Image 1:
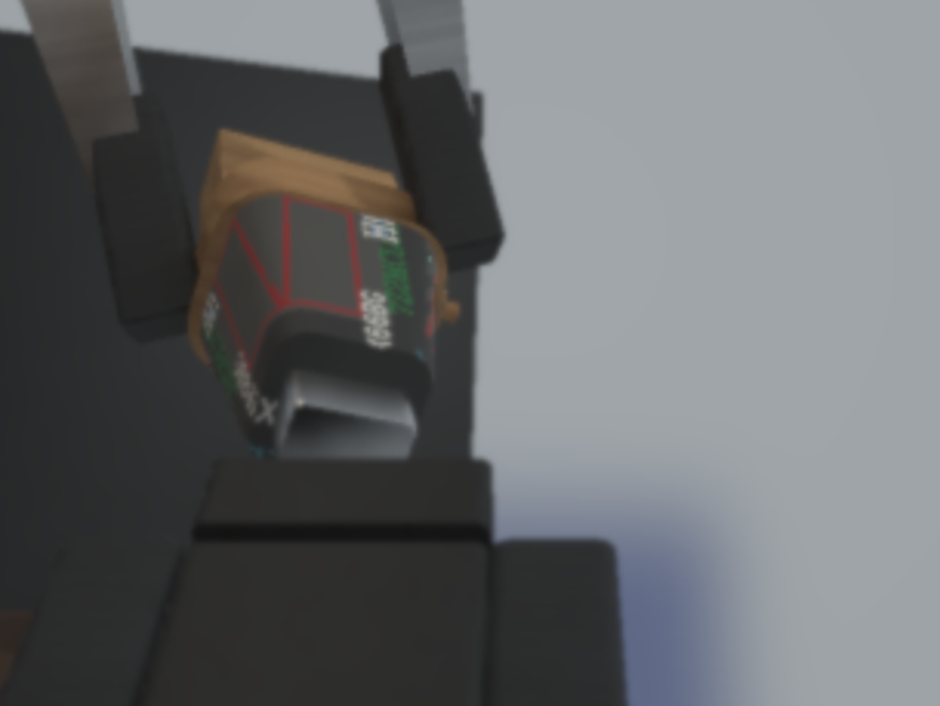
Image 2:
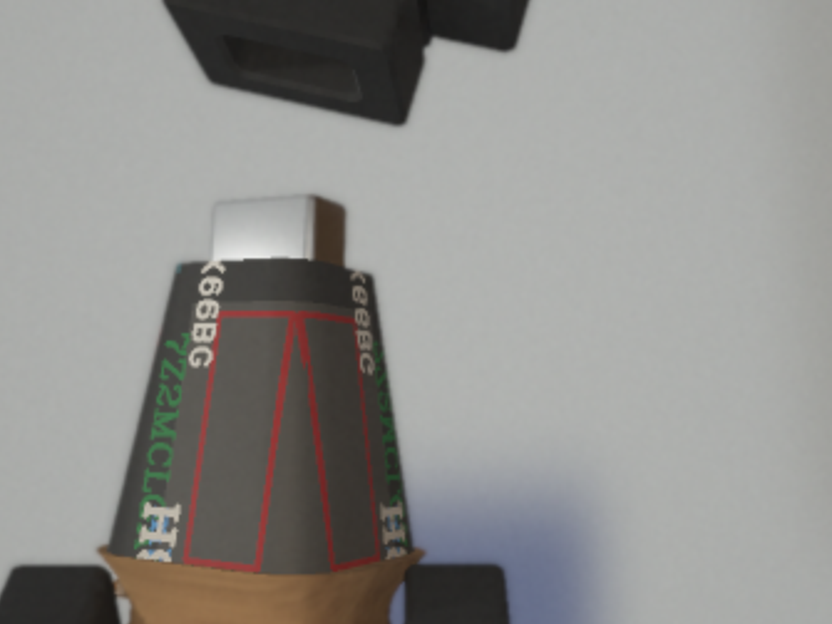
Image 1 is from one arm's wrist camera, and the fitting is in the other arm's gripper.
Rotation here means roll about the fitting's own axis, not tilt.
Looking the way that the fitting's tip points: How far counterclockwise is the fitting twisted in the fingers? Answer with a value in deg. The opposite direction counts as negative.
27
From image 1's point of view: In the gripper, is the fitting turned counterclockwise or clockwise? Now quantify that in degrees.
Clockwise, 27°
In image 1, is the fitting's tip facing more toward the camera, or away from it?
Toward
